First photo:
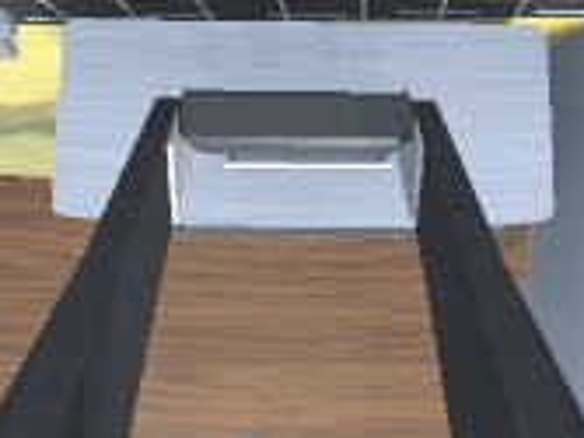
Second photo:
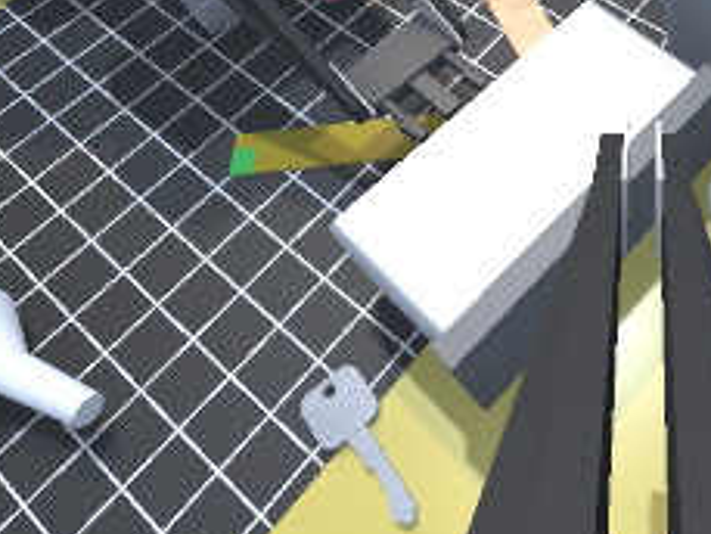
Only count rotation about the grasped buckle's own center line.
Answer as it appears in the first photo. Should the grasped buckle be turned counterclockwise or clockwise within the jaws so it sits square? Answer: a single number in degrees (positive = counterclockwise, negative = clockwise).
0
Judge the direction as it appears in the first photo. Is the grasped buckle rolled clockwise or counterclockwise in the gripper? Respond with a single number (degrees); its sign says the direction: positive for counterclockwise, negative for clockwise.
0
